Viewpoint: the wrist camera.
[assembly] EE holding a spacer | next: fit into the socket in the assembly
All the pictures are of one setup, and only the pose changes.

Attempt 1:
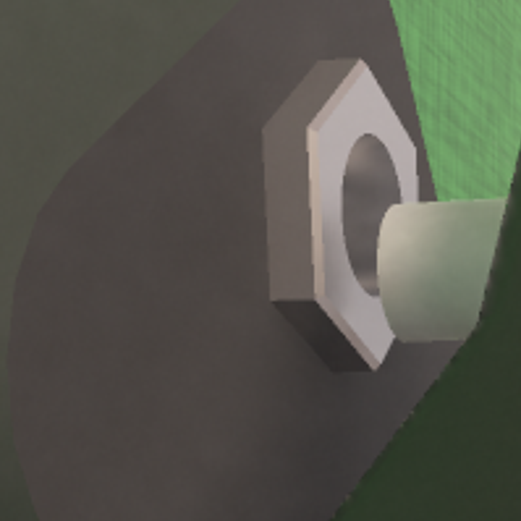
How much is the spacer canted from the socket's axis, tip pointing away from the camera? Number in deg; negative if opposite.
-1
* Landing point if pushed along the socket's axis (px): x=356, y=274

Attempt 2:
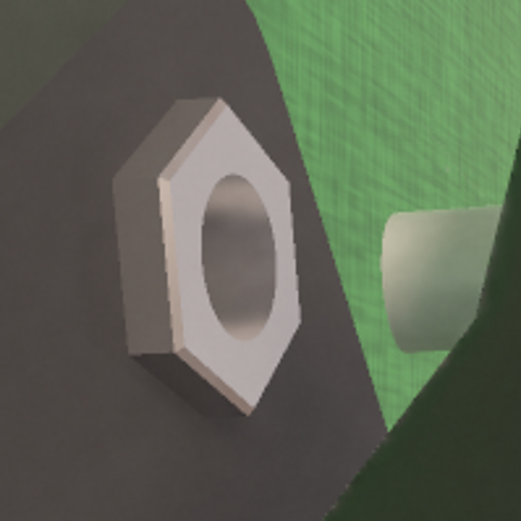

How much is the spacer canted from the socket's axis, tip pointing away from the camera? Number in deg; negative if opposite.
-4
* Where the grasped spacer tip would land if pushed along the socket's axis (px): x=226, y=292

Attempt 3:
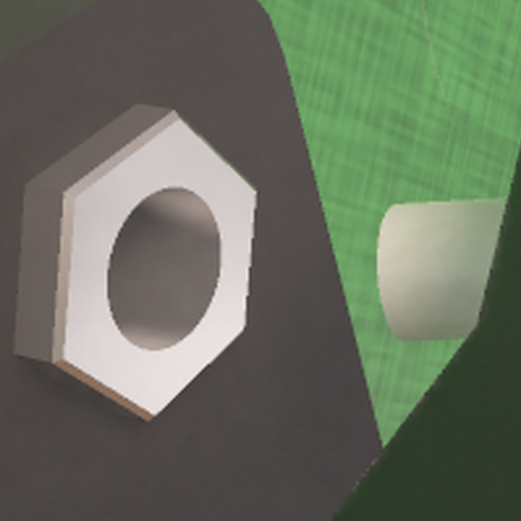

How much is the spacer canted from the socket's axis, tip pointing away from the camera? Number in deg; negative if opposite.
-10
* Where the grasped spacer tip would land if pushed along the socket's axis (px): x=194, y=233

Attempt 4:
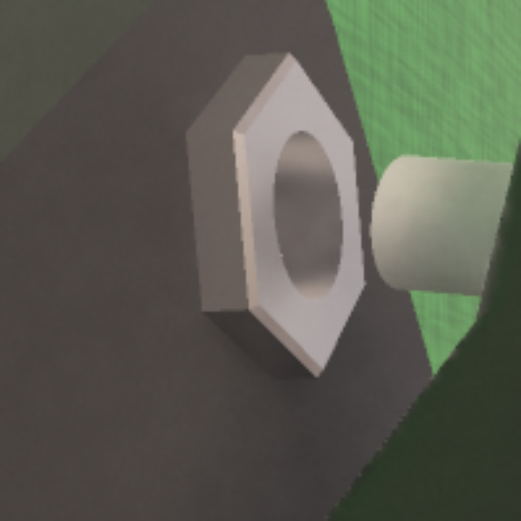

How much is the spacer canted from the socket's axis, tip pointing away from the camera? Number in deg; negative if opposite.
8
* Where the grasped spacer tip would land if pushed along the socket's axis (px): x=334, y=226

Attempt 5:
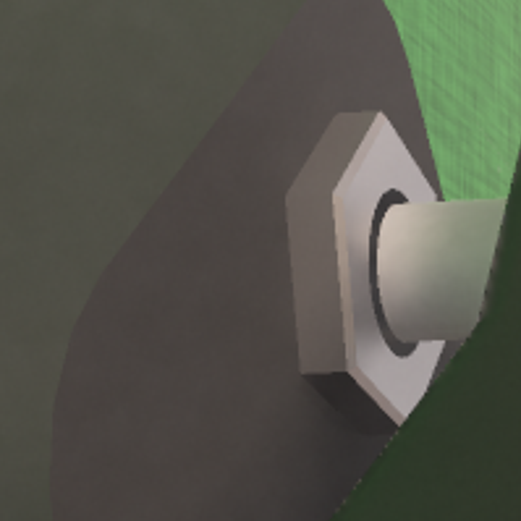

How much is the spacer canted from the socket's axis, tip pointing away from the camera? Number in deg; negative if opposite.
0
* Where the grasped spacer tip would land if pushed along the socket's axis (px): x=399, y=273

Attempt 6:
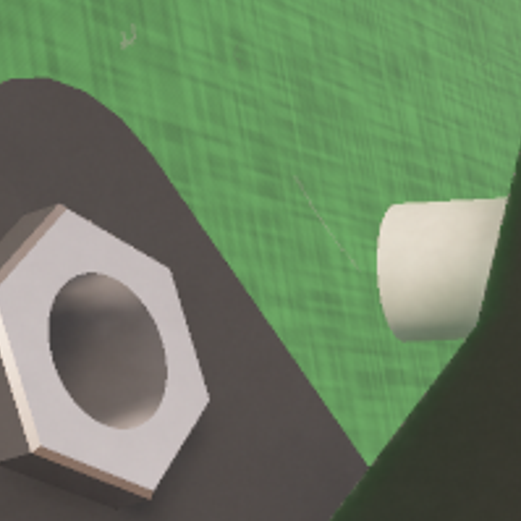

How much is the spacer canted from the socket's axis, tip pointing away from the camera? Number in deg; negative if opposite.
-9
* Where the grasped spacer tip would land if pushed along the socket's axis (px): x=119, y=357

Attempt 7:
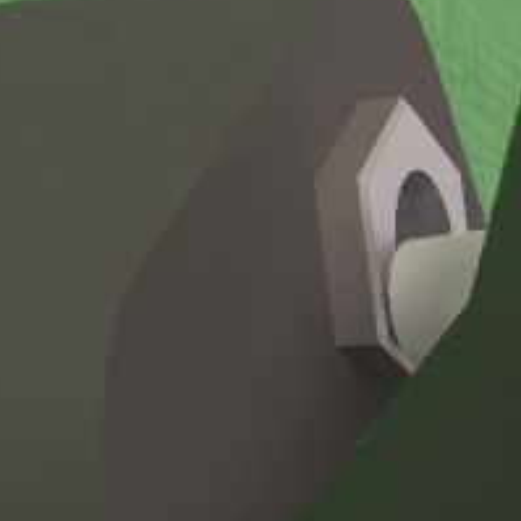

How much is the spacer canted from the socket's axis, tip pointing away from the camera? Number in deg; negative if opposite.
3
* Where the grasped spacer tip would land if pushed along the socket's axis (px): x=413, y=307
